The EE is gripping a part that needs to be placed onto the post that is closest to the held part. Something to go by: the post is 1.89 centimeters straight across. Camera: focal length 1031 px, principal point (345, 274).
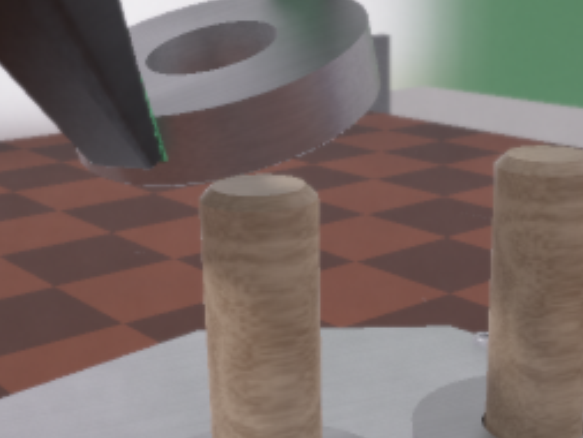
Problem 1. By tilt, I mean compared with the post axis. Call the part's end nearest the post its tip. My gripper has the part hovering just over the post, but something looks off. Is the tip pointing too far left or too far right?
Too far right.
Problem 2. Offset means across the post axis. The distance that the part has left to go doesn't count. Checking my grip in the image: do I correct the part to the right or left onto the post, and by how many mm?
Right, 4.1 mm
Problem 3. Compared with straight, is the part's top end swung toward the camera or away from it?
The top end is swung toward the camera.
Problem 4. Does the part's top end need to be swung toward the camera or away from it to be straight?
The top end needs to be swung away from the camera.
